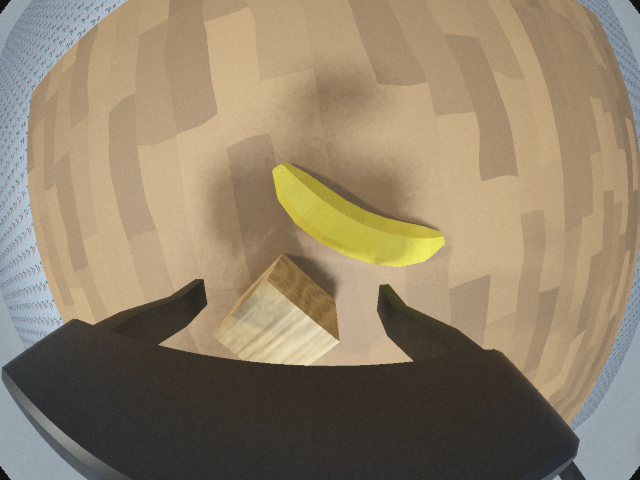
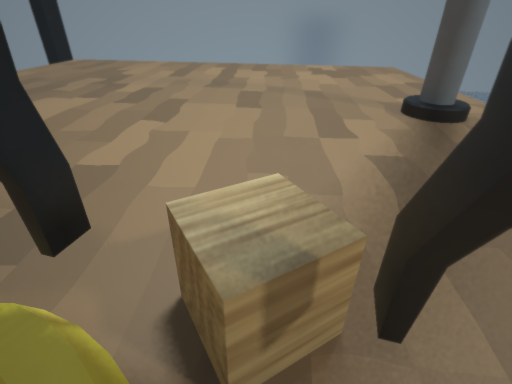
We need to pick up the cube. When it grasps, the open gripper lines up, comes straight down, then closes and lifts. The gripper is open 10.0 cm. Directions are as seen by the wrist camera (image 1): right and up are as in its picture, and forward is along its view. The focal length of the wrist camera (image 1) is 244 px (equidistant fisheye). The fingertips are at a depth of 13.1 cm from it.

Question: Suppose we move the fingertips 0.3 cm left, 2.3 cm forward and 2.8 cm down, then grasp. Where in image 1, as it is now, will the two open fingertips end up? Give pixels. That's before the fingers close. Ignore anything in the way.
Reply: (218, 324) and (363, 330)

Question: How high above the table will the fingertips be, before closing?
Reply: 3.5 cm

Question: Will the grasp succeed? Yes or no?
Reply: Yes

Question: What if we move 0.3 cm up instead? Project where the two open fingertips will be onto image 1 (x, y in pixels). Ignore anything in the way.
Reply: (205, 287) and (378, 292)

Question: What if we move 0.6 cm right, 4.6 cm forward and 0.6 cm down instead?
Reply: (240, 288) and (371, 291)

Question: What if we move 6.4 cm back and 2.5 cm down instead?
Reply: (147, 382) and (413, 406)

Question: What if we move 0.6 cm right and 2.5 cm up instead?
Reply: (213, 250) and (390, 253)

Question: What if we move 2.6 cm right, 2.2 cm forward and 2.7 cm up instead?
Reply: (255, 245) and (409, 247)

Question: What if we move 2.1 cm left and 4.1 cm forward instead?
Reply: (204, 279) and (335, 285)

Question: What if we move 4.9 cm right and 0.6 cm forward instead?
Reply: (287, 293) and (449, 291)

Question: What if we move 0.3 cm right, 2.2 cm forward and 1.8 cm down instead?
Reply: (225, 311) and (373, 316)
